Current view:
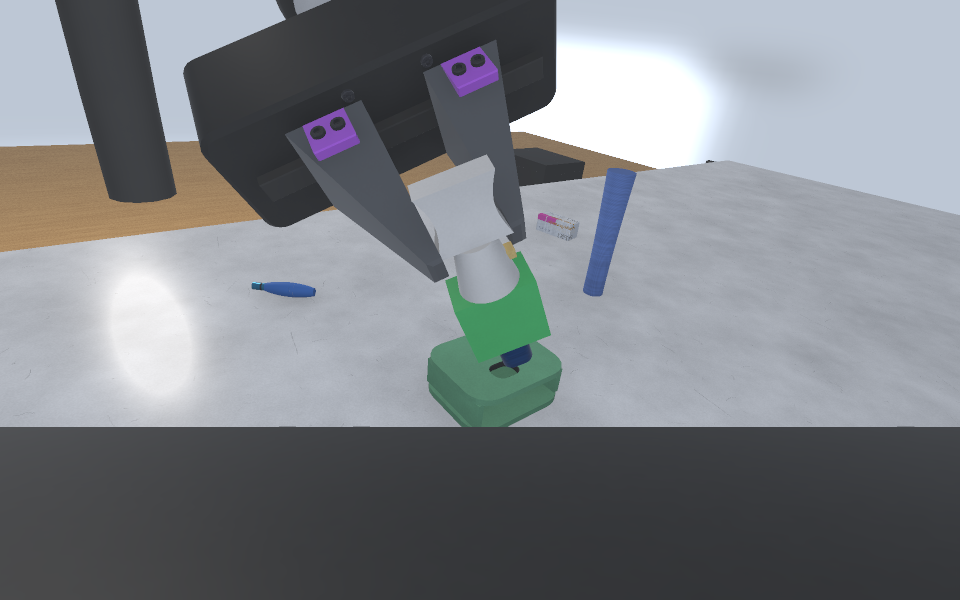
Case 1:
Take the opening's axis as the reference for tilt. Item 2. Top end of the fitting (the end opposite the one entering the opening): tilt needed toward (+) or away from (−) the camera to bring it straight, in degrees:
-20°
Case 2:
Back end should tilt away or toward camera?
away
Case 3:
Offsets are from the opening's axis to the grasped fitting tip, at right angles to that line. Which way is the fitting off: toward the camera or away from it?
Toward the camera, 7.0 mm.
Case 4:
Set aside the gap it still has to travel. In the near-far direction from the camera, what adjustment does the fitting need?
Move it farther from the camera.
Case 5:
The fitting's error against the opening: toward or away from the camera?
Toward
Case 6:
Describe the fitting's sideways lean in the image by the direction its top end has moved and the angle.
Left, 19°
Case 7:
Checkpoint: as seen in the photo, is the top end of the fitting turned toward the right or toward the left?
left
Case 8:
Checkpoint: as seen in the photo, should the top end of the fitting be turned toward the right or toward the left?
right
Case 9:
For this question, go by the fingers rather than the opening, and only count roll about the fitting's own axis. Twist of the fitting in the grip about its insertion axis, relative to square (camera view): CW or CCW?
CW
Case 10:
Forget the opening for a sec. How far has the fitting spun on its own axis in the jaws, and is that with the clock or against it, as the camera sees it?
7 degrees with the clock
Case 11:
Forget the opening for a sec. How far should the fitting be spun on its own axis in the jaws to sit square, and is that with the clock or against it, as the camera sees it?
7 degrees against the clock
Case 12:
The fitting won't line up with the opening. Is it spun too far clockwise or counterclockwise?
It's spun 25° too far clockwise.
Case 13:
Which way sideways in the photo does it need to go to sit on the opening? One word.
left
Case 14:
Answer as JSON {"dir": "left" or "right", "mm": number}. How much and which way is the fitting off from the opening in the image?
{"dir": "right", "mm": 5.2}
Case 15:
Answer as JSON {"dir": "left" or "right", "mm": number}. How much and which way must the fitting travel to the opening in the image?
{"dir": "left", "mm": 5.2}
